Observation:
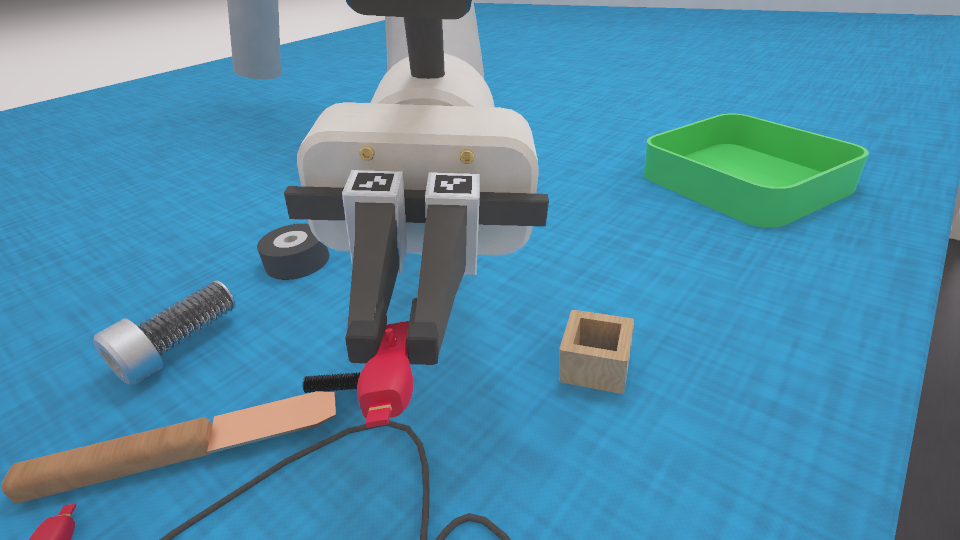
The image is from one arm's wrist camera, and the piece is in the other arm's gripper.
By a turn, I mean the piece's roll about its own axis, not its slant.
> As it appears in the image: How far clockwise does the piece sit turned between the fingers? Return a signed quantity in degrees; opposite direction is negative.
-11
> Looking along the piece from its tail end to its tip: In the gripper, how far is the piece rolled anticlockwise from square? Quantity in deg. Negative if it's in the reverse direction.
-11
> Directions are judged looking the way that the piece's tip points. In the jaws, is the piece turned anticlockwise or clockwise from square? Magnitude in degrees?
11 degrees clockwise
